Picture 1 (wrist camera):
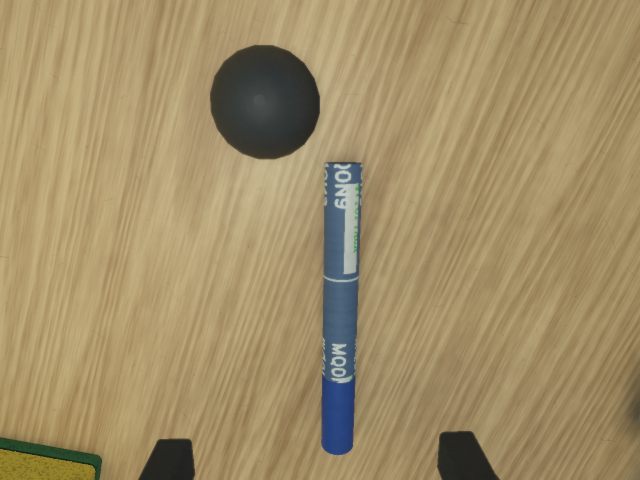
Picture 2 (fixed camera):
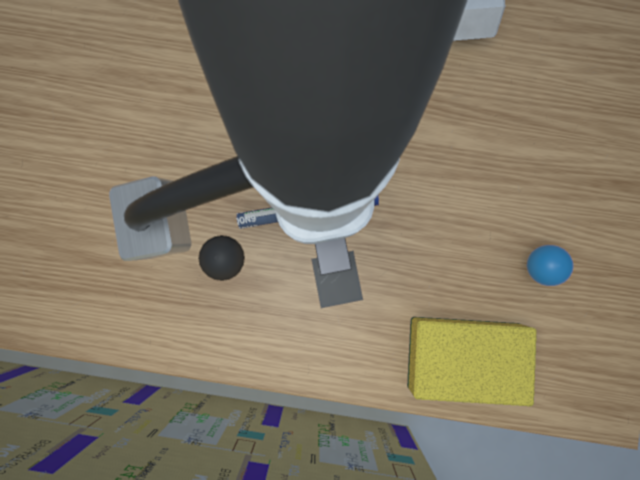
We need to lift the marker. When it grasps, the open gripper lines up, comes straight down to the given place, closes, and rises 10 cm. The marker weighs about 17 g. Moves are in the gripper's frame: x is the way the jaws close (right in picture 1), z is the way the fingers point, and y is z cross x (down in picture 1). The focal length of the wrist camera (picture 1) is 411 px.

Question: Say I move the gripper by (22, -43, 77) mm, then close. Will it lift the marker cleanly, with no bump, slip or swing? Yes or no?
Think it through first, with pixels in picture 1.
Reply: Open fingertips: (282, 244) and (441, 241)
Their height above the table: 5 mm
Way in: clear.
The fingers overlap it by 11 mm from their tips.
Width at the pads: 16 mm
Once gripped, the pads press on it head-on.
Weight: about 17 g
Center of mass: (340, 316), 35 mm horizontally from the middle of where it's gripped
The pads can hold that.
Answer: Yes

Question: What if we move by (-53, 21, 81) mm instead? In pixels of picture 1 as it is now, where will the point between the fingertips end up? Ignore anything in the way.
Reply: (209, 368)

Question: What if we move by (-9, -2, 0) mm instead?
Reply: (286, 449)
